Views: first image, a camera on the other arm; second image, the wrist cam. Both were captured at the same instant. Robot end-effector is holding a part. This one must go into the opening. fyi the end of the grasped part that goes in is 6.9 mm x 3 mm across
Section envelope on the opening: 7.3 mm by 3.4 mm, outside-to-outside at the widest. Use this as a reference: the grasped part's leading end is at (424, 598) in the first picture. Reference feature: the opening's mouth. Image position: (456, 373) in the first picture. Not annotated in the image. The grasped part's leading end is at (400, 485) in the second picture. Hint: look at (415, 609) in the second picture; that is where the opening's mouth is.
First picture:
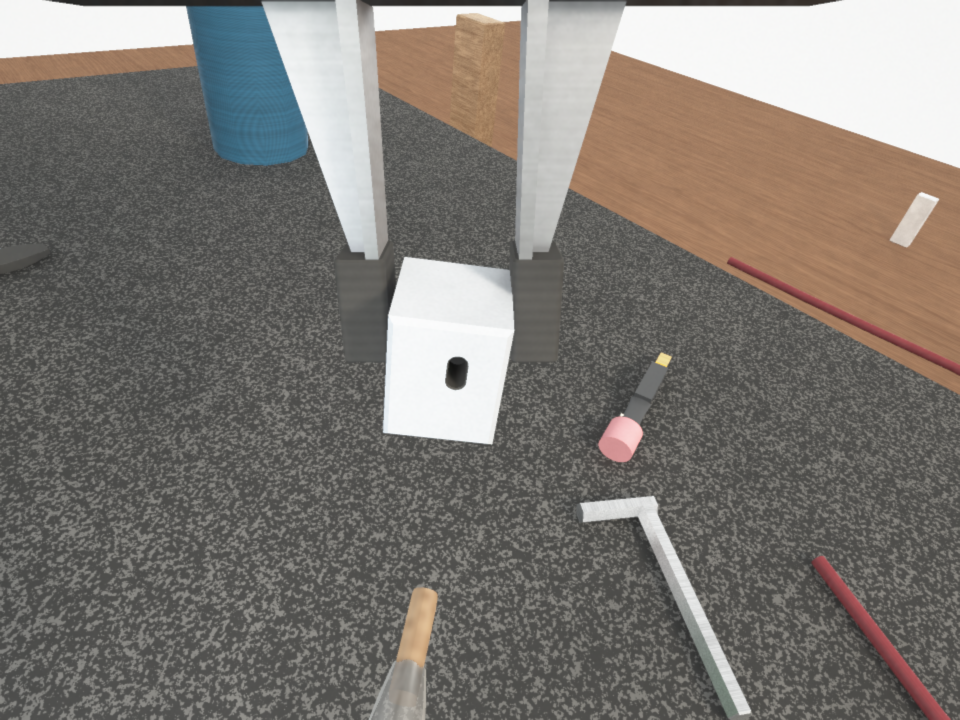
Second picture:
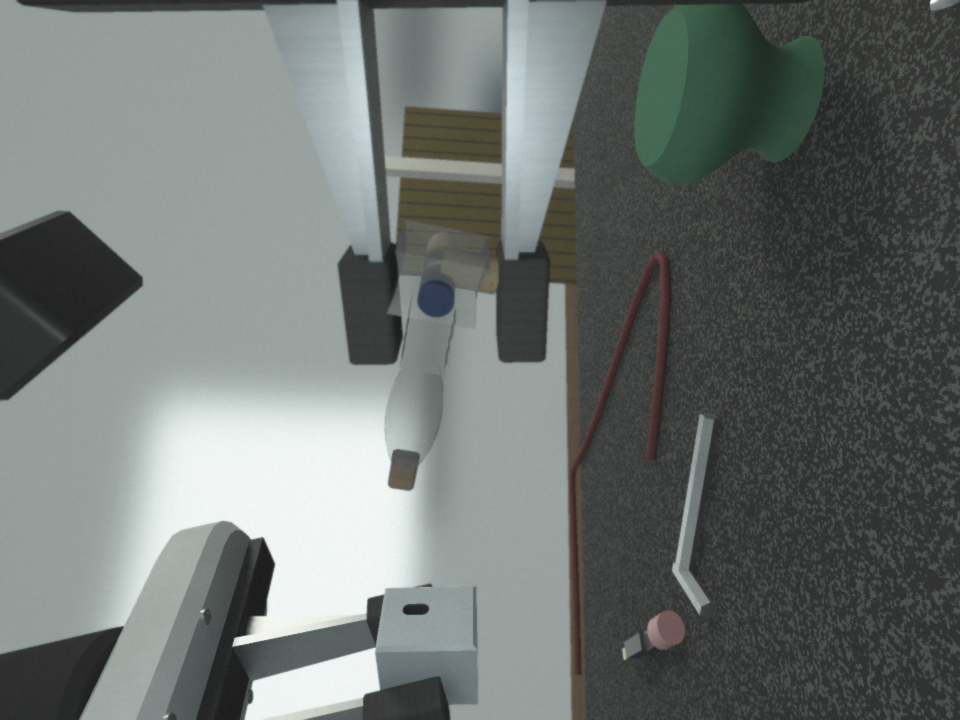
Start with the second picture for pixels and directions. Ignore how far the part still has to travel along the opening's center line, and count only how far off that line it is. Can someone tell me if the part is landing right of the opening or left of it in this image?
It's landing left of it.

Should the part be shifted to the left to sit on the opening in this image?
No

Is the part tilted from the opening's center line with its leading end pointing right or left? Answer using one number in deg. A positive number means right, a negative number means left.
-11

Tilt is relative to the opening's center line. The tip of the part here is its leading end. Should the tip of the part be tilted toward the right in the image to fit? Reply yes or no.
yes

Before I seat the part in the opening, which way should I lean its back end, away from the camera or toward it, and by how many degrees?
Away from the camera, by 9 degrees.

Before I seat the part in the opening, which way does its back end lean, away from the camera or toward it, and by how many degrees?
Toward the camera, by 9 degrees.

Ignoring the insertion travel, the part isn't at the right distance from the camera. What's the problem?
It's too close to the camera.

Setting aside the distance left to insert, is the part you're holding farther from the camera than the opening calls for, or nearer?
Nearer

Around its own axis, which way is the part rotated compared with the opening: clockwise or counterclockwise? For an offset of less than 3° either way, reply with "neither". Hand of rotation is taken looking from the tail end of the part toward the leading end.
neither

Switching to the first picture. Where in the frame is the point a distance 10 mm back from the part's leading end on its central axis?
(404, 689)

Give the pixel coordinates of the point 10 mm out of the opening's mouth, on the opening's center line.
(453, 408)

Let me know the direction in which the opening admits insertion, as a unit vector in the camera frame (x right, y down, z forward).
[0.02, -0.58, 0.81]

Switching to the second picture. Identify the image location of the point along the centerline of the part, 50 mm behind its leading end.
(431, 317)

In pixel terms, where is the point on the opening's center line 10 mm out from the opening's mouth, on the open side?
(413, 584)

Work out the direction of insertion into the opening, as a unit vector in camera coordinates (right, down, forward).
[0.01, 0.89, 0.45]

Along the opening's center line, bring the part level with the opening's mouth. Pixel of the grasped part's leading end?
(412, 613)

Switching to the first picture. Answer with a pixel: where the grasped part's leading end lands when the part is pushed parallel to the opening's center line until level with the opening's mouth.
(448, 368)

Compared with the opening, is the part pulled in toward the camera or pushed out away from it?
Pulled in

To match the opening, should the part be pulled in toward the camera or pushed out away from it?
Pushed out

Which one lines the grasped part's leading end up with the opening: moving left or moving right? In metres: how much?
right, 0.0016 m
